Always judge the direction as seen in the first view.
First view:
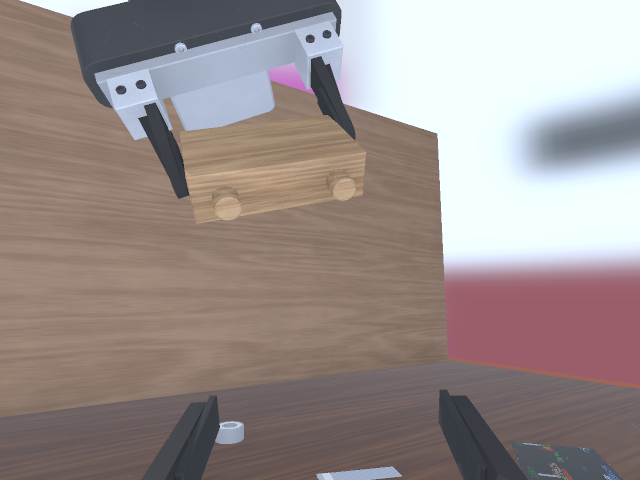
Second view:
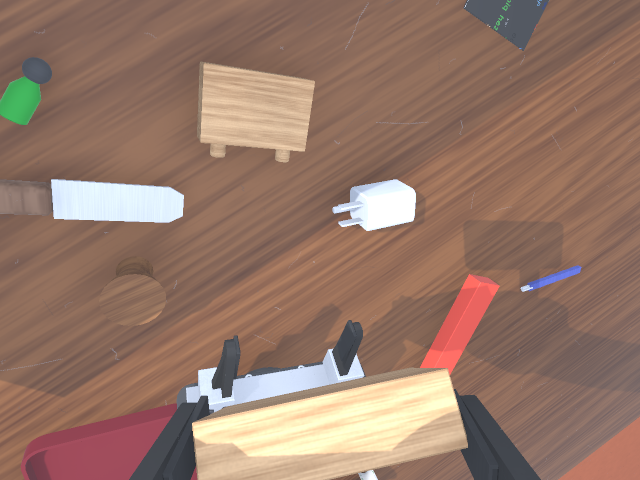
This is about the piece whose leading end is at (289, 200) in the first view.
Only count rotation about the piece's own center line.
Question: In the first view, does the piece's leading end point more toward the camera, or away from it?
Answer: toward

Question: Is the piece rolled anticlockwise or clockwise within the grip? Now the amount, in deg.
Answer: clockwise, 9.8 degrees

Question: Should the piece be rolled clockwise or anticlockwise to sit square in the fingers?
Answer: anticlockwise

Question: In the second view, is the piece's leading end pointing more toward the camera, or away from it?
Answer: away
